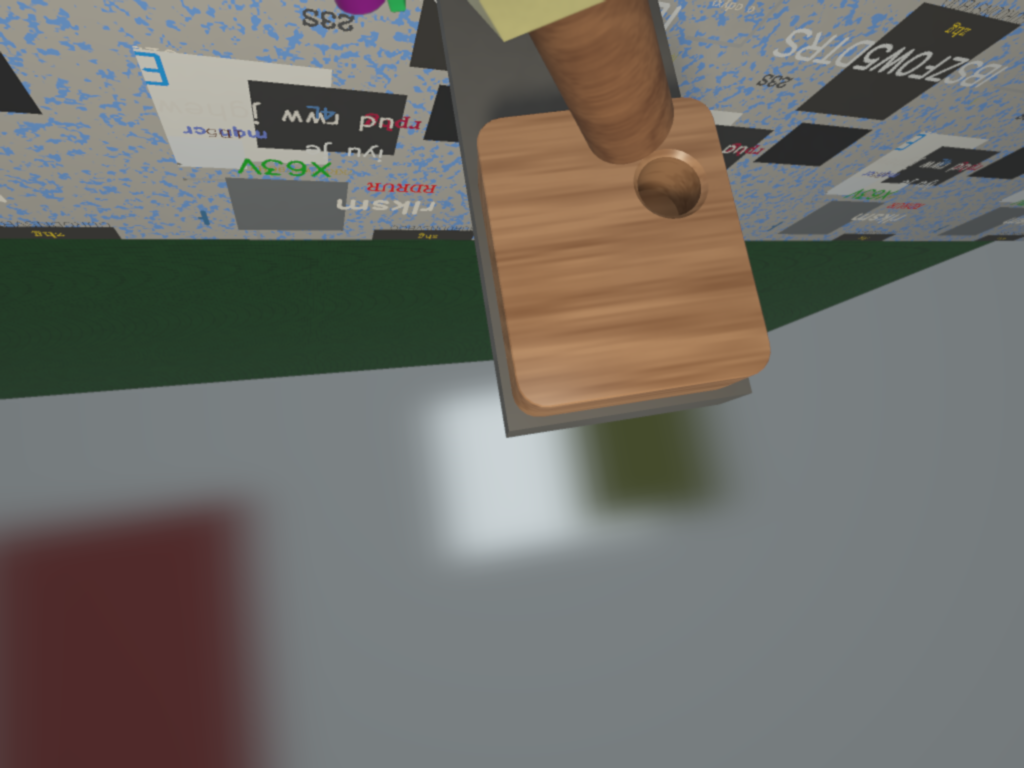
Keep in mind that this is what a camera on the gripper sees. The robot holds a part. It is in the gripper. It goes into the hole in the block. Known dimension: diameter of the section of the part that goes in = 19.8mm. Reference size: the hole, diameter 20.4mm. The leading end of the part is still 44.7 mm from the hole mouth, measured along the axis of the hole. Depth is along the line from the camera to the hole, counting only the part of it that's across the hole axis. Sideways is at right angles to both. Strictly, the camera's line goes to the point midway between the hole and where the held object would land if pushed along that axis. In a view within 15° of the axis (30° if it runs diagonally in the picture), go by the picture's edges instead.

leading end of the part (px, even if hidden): (630, 126)
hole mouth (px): (671, 183)
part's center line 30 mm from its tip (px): (594, 33)
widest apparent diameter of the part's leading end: 76 px
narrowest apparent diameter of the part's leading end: 60 px
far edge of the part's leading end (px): (643, 93)
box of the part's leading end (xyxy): [596, 93, 666, 160]
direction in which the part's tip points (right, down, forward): [0.40, 0.13, 0.91]
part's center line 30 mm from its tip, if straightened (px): (674, 16)
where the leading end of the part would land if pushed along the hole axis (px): (592, 219)
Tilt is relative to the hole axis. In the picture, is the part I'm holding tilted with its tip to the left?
No
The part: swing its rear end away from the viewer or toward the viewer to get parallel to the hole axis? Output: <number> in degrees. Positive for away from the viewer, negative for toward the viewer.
15
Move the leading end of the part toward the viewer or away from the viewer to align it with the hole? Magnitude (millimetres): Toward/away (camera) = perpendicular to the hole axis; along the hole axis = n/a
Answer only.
away, 22.9 mm
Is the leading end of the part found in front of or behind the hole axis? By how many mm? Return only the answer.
in front, 22.9 mm
